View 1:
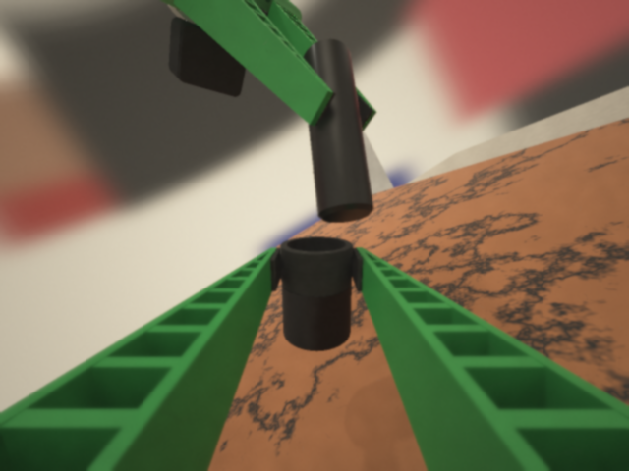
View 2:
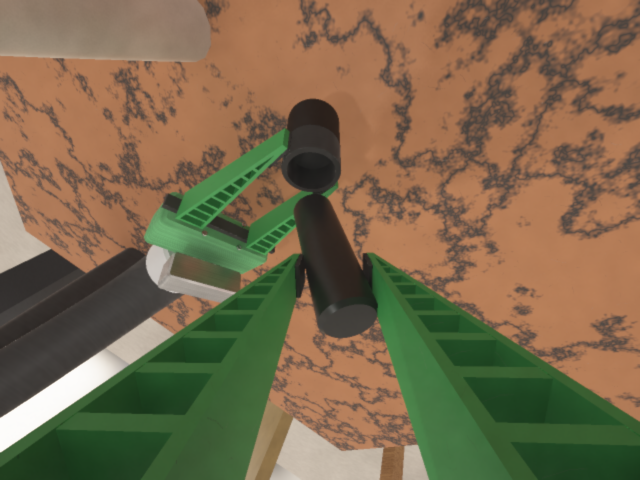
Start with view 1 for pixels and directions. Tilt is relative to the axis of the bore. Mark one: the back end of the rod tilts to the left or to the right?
left
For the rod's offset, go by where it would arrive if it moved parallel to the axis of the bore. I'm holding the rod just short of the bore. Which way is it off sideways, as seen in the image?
Right.
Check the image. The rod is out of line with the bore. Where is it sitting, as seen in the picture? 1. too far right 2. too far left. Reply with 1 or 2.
1
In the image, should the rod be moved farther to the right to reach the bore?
No
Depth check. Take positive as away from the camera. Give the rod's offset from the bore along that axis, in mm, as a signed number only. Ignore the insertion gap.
-12
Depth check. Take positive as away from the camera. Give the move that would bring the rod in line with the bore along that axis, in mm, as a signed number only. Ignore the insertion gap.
+12
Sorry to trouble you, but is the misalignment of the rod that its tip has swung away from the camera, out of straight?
No
